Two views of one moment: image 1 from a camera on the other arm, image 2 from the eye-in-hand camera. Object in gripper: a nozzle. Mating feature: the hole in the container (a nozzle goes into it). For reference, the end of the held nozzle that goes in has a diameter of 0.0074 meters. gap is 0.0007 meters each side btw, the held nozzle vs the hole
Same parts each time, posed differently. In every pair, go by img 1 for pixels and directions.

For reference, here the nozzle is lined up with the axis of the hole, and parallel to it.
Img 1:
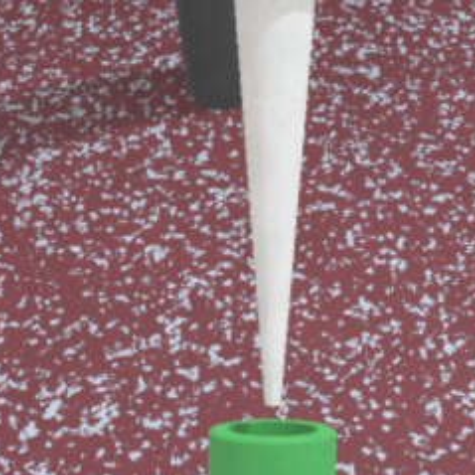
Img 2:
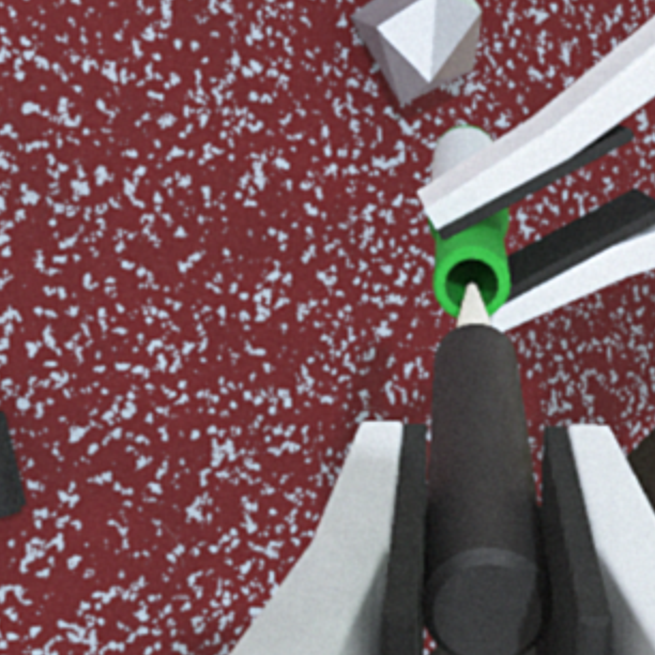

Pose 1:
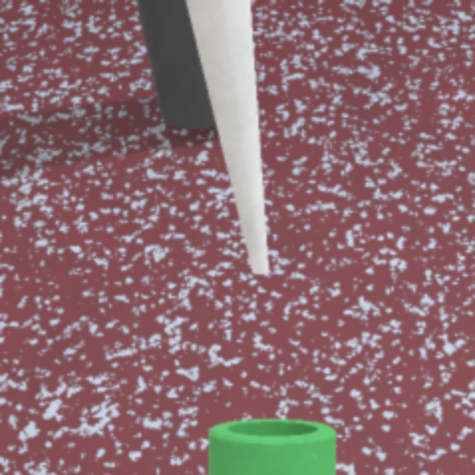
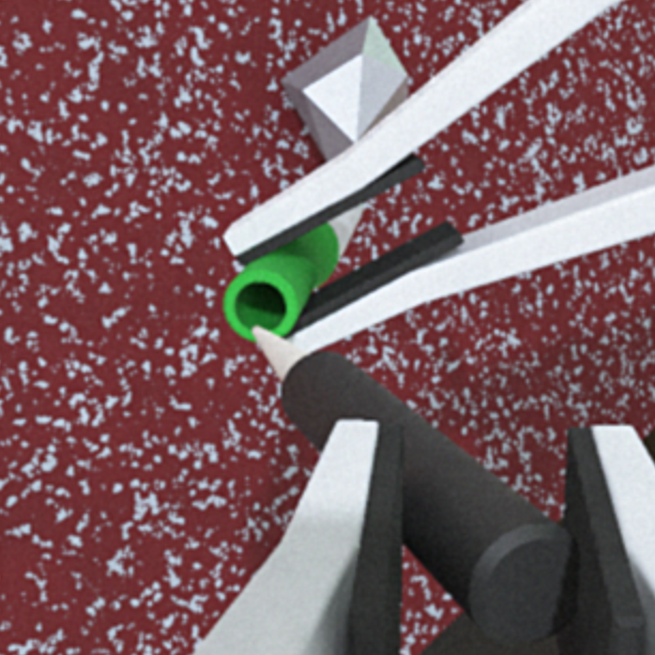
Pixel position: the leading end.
[260, 271]
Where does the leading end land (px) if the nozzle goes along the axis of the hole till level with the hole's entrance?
[260, 430]

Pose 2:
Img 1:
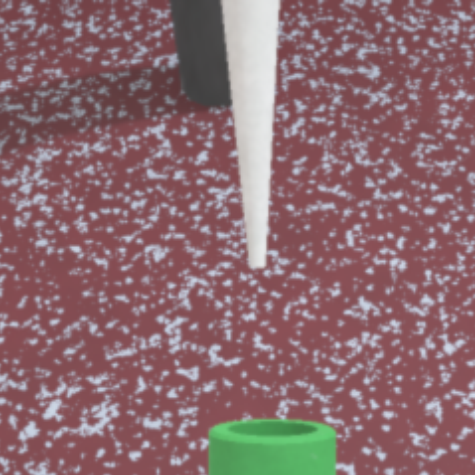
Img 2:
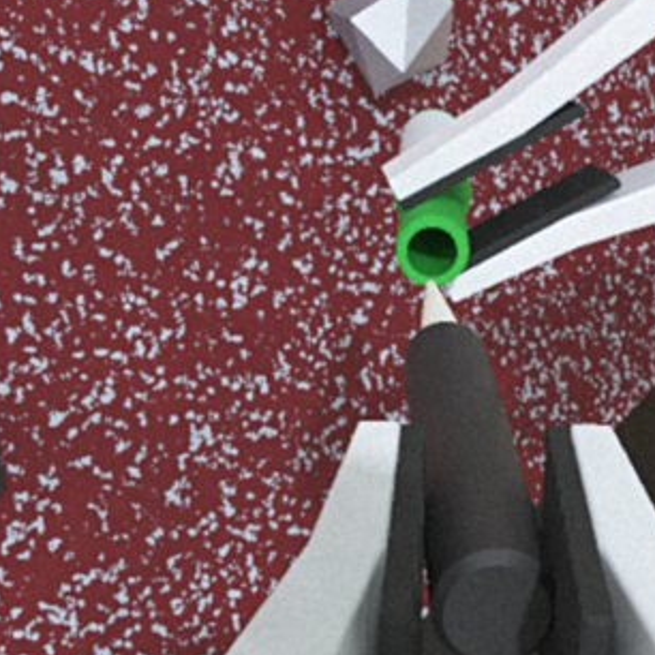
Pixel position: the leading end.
[257, 266]
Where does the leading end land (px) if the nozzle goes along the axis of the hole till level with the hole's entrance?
[257, 426]

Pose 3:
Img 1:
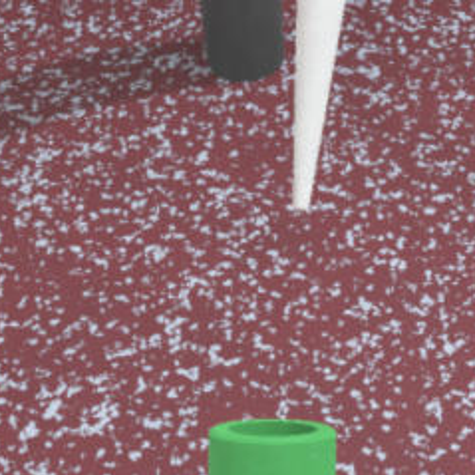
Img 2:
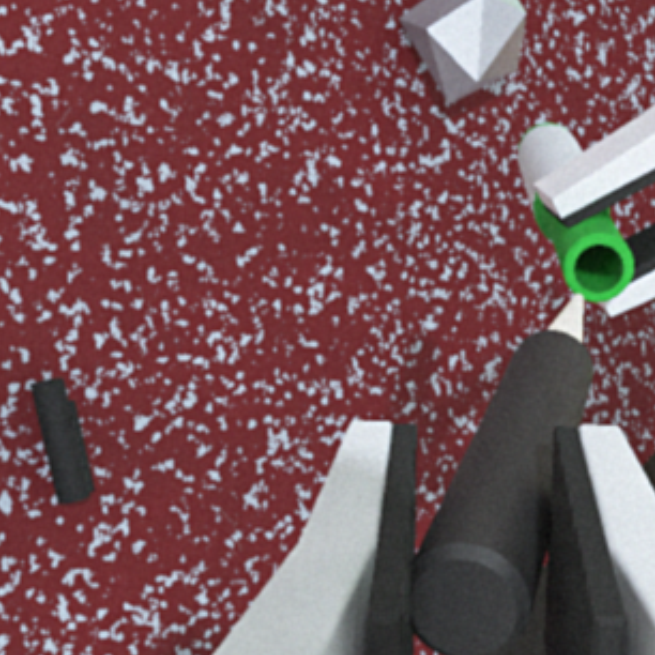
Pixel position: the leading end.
[300, 209]
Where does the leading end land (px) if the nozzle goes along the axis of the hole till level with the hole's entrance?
[298, 421]

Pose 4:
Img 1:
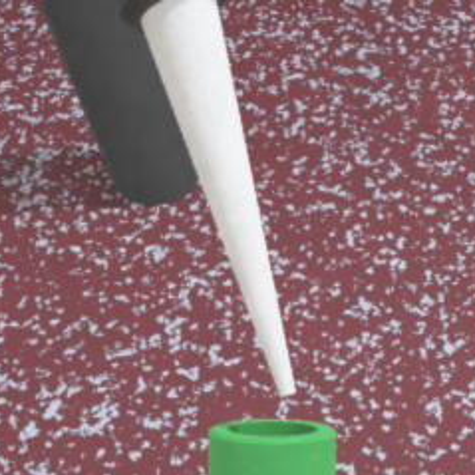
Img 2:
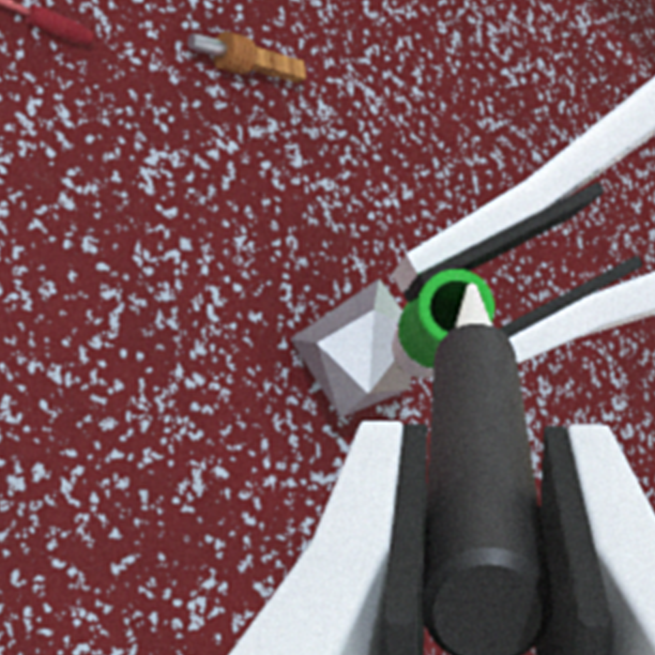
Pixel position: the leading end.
[288, 394]
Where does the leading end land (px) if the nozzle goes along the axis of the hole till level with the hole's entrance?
[287, 434]
